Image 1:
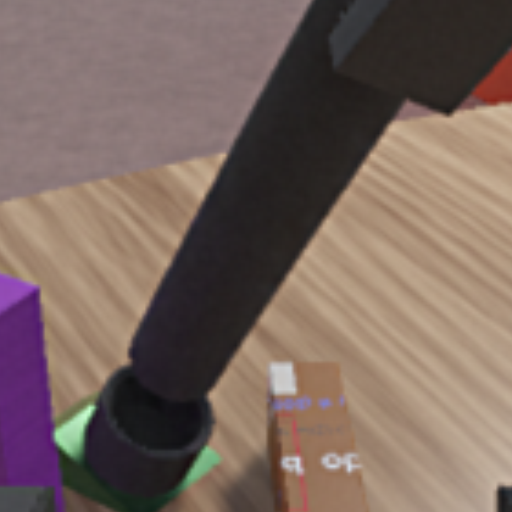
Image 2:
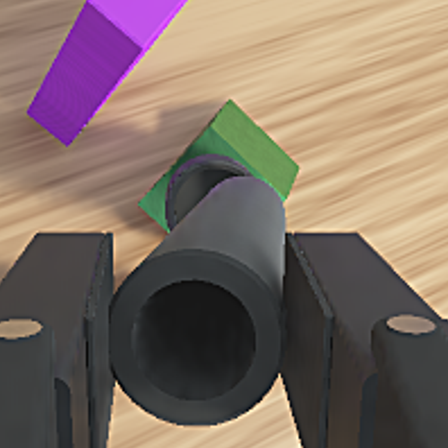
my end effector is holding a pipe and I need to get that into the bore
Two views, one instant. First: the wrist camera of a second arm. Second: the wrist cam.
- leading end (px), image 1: [175, 358]
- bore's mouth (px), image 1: [159, 407]
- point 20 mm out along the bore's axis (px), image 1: [185, 359]
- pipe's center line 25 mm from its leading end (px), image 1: [206, 304]
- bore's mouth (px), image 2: [215, 210]
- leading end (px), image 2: [243, 218]
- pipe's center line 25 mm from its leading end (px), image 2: [238, 229]
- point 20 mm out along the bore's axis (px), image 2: [219, 220]
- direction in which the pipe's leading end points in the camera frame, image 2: [0.06, -0.18, 0.98]
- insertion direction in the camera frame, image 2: [-0.08, -0.22, 0.97]
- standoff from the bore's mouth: 11.3 mm
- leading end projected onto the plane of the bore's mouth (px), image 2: [240, 212]
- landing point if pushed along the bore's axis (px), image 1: [161, 385]

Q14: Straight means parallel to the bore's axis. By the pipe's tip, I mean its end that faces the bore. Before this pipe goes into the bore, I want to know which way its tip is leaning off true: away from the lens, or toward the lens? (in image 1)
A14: Away from the lens

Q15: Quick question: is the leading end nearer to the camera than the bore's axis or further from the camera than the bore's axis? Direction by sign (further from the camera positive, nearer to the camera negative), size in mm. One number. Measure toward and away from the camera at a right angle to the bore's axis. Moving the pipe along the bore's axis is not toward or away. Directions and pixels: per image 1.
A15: +7.0
